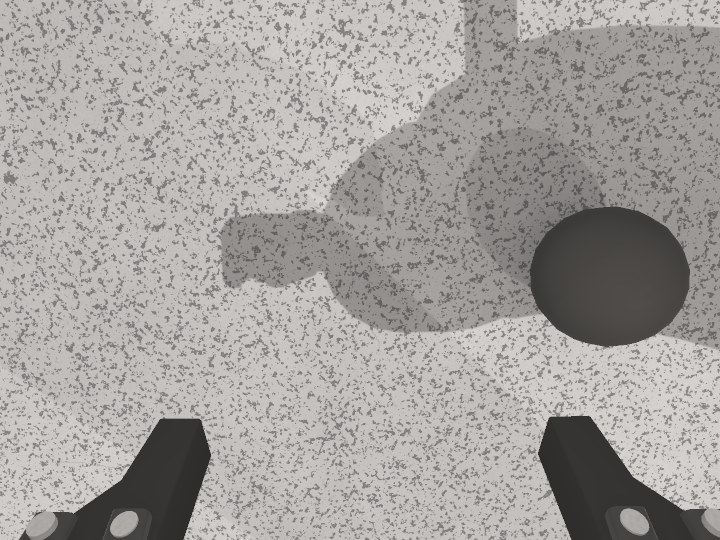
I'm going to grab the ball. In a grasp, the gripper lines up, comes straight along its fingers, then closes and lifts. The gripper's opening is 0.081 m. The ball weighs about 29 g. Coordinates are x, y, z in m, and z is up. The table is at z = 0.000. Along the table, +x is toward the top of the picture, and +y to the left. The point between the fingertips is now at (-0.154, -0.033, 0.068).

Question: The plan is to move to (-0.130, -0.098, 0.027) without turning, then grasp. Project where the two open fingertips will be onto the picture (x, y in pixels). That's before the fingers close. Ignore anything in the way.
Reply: (448, 296) and (703, 294)

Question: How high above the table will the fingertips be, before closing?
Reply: 0.027 m

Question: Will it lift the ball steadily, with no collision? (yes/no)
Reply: yes

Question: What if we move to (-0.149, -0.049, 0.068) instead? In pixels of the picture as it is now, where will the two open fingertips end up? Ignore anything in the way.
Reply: (271, 418) and (612, 416)

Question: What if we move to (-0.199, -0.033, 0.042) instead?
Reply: (243, 519) and (499, 518)

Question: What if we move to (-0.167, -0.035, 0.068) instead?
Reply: (218, 483) and (547, 482)

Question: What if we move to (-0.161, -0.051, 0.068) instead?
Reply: (282, 463) and (615, 462)
